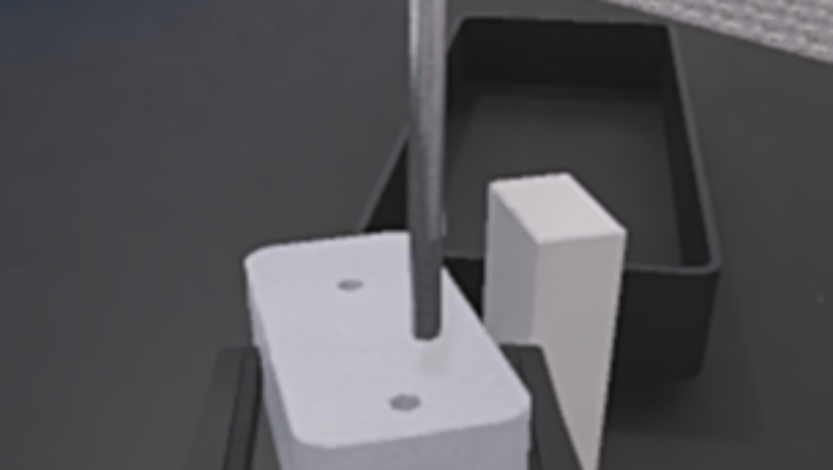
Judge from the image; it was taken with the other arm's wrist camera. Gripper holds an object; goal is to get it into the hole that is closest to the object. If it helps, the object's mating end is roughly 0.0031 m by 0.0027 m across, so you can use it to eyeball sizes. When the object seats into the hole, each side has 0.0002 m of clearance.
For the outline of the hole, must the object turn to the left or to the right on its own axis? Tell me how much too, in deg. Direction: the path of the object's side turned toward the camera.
Can't tell exactly from this view: probably between 29 degrees left and 10 degrees right. I'd look again from closer, or from another side.
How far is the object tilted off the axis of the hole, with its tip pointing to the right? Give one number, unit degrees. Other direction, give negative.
-1
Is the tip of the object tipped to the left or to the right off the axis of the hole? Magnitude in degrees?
1 degree left
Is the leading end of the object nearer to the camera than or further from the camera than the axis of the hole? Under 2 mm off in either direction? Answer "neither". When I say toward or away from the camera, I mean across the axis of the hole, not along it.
neither
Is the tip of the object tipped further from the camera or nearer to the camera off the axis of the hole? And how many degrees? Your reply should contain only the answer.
1 degree nearer
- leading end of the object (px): [425, 336]
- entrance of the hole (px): [405, 402]
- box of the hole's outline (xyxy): [388, 393, 422, 411]
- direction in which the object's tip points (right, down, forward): [0.00, 0.87, 0.49]
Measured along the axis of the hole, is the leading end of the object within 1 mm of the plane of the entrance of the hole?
no
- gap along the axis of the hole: 0.0082 m
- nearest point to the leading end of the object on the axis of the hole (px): [403, 329]
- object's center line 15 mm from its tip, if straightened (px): [423, 181]
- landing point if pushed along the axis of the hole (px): [426, 410]
